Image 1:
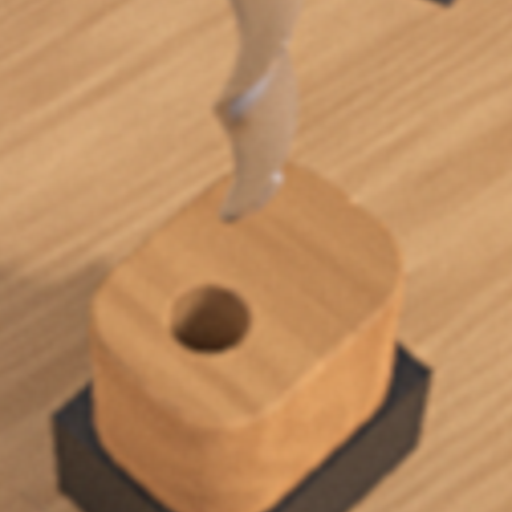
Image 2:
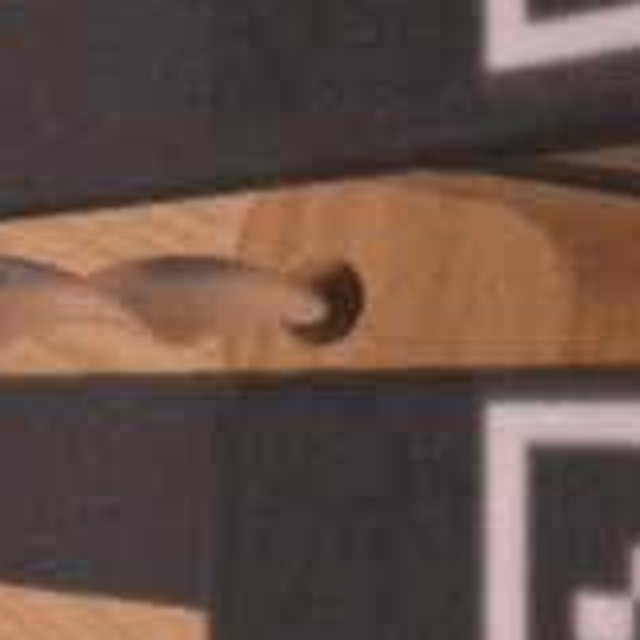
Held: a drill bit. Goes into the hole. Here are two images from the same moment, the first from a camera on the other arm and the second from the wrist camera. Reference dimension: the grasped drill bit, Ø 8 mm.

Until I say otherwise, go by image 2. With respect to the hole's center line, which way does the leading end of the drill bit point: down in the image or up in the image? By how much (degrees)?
1.2 deg up
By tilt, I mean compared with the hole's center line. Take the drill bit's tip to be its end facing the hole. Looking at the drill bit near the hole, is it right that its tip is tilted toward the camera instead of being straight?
Yes
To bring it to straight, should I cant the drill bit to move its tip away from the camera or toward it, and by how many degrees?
Tip away from the camera, 2.5°
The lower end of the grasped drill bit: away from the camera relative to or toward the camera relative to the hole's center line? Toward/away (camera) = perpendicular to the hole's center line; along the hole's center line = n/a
toward
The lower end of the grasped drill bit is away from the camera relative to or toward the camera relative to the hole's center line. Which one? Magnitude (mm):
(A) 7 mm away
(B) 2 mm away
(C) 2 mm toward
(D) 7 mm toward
D
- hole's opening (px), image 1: x=208, y=317
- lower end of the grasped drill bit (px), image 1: x=250, y=196
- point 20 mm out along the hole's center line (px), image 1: x=211, y=204
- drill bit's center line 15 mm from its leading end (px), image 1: x=254, y=108
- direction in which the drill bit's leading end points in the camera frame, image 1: [0.04, 0.50, 0.86]
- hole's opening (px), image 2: x=319, y=298
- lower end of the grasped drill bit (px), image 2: x=286, y=299
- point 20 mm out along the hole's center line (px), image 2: x=154, y=297
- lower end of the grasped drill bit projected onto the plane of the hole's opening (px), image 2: x=393, y=300
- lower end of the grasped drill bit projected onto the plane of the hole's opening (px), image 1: x=246, y=268
